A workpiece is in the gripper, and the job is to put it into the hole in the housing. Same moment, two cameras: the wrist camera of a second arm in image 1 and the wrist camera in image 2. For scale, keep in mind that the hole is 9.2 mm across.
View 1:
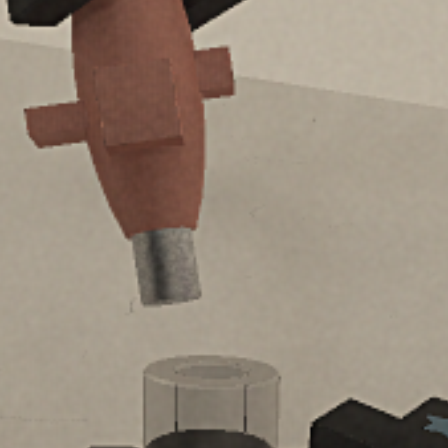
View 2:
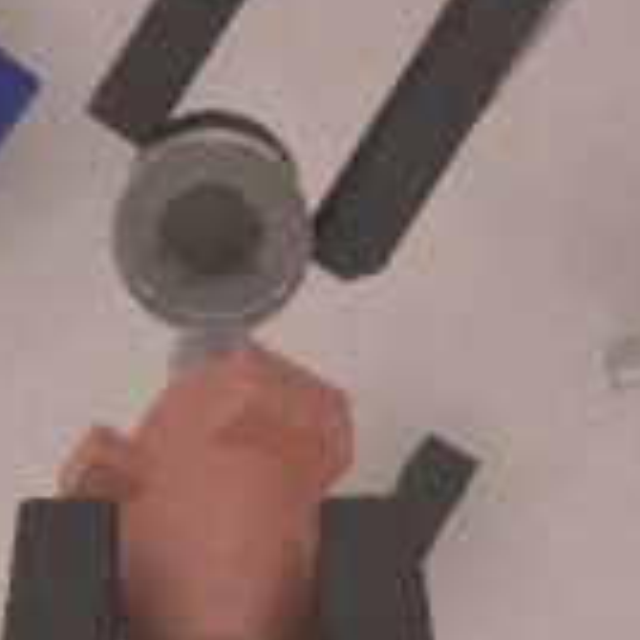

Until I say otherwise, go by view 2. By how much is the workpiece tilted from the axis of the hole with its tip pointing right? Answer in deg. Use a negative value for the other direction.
0

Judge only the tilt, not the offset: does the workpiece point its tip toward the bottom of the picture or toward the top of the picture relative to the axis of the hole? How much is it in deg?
Up, 18 degrees

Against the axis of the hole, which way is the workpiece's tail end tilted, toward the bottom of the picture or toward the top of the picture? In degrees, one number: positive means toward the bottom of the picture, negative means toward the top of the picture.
18

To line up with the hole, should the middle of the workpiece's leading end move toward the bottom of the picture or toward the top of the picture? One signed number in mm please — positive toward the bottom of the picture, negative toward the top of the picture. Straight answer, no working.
-9.6

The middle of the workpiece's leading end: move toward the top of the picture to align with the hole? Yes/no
Yes
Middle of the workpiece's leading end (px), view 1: [171, 301]
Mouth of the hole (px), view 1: [212, 369]
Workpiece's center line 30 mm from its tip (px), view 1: [137, 77]
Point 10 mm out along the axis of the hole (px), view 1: [213, 293]
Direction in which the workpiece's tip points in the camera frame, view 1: [0.15, 0.99, 0.04]
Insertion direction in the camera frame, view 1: [-0.04, 0.96, 0.28]
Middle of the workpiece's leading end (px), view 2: [216, 359]
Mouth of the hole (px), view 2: [212, 239]
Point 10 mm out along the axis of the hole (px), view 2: [211, 254]
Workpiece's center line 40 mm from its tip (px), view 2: [218, 619]
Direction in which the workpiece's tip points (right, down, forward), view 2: [-0.08, -0.53, 0.85]
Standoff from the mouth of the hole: 7.3 mm
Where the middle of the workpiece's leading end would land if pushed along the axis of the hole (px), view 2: [217, 344]
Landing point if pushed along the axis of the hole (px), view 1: [171, 355]

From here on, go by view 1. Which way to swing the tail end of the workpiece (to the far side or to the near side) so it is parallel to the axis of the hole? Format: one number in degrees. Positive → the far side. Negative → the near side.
-15

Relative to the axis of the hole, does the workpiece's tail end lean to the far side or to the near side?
Far side
